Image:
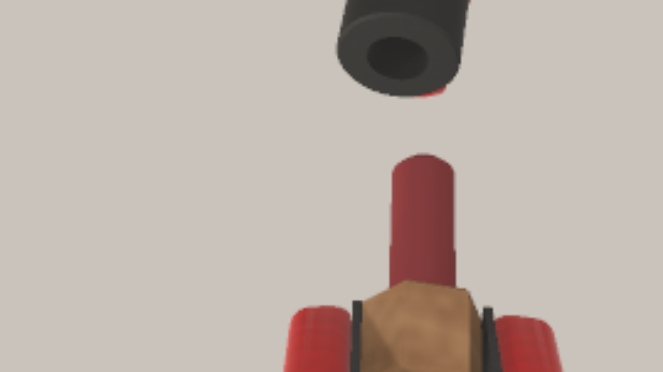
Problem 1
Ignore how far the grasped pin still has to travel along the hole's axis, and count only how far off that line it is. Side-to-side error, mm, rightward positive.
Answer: 5 mm

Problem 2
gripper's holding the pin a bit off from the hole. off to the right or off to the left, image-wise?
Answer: to the right

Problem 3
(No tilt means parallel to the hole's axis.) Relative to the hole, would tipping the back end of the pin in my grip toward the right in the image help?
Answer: No

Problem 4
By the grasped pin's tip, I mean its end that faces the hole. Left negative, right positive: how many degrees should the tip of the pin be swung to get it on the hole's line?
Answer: 6°

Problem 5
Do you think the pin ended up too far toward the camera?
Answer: No
